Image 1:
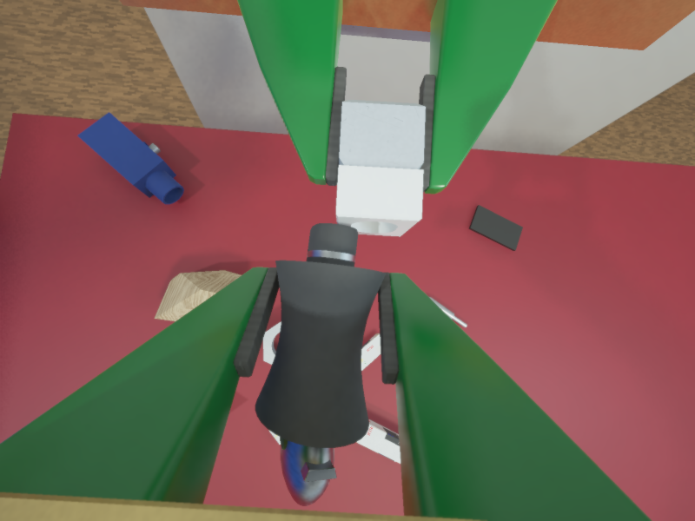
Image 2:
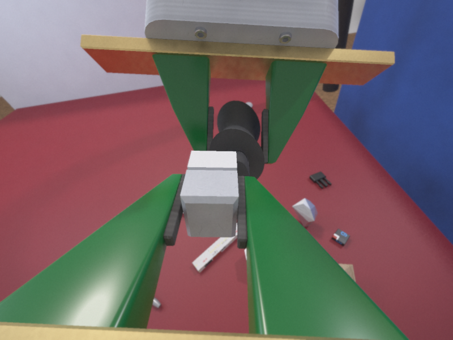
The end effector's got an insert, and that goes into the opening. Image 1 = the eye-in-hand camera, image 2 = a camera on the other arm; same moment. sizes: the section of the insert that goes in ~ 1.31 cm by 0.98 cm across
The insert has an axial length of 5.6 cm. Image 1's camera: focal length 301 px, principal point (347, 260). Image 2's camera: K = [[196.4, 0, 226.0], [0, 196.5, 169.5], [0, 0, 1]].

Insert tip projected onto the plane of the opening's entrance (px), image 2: (236, 173)
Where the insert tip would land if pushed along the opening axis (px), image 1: (334, 226)
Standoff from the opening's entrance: 0 mm
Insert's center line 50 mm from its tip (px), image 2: (239, 119)
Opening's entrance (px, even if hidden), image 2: (214, 171)
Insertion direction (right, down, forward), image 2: [-0.01, 0.64, -0.77]
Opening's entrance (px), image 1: (373, 227)
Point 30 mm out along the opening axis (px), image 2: (217, 133)
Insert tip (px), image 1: (334, 228)
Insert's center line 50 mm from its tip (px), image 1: (304, 460)

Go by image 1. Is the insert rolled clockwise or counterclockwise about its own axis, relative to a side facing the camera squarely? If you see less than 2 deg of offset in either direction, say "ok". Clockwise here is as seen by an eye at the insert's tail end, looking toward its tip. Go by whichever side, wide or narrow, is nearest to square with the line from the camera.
Clockwise

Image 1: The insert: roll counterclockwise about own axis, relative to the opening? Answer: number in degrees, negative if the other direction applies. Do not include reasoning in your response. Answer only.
-20

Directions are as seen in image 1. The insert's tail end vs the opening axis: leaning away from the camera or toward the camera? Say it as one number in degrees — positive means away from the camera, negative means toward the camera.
0
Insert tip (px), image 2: (236, 173)

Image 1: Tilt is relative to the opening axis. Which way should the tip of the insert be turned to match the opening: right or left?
Left

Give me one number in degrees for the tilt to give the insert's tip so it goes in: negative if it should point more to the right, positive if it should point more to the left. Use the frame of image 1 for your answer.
+4°

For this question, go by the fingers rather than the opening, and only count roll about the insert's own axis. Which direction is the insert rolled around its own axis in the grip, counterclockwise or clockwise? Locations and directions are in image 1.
Clockwise

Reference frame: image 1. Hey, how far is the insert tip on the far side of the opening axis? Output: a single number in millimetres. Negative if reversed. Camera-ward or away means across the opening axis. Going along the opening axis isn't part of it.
1

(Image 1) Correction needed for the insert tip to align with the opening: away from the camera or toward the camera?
Toward
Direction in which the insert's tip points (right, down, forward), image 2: [-0.07, 0.64, -0.77]
